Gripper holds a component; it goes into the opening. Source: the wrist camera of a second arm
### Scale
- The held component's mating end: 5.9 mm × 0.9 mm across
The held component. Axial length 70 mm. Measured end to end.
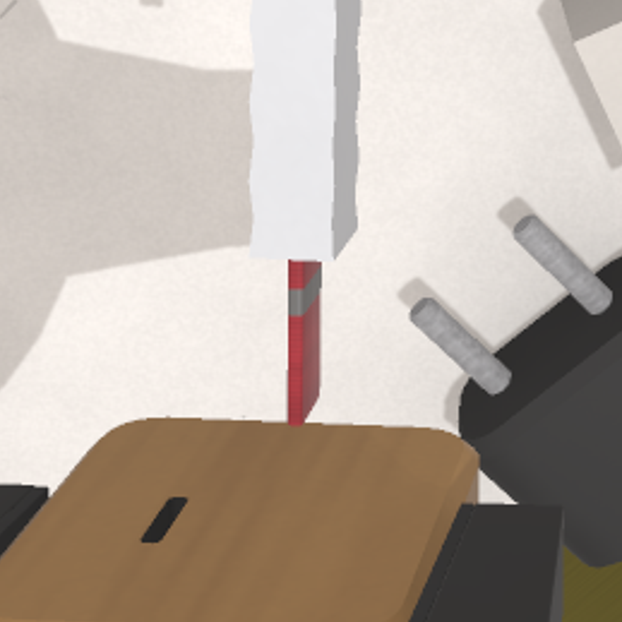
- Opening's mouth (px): [164, 519]
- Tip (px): [303, 410]
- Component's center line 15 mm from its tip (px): [306, 168]
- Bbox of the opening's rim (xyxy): [140, 497, 188, 543]
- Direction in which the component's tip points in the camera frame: [-0.06, 0.98, 0.21]
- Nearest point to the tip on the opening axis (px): [156, 391]
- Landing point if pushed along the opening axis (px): [309, 540]
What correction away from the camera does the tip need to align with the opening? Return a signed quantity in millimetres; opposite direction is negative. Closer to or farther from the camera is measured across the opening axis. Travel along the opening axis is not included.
+4.7
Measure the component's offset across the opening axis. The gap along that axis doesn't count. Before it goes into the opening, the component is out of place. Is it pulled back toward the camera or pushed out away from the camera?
Pulled back
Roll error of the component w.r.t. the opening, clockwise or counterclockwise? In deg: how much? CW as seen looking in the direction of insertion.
2.7 degrees counterclockwise
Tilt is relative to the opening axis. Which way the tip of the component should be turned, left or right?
It should be turned to the right.
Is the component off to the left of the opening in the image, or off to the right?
It's off to the right.
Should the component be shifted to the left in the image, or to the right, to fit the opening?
It should be shifted to the left.
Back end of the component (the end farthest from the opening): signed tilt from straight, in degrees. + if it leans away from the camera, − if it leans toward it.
4.5°
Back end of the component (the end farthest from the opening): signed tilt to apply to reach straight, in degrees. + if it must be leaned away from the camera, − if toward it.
-4.5°
